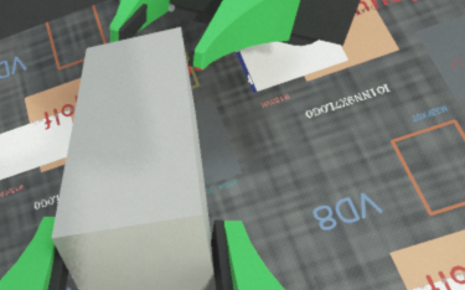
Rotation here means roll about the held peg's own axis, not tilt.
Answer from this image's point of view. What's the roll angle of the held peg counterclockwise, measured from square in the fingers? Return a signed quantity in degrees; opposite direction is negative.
14
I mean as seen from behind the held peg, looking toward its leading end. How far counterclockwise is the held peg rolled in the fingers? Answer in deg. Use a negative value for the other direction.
14
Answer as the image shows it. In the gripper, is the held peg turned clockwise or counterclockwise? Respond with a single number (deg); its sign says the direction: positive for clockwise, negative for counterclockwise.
-14
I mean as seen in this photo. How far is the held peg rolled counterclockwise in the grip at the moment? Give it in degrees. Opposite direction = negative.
14
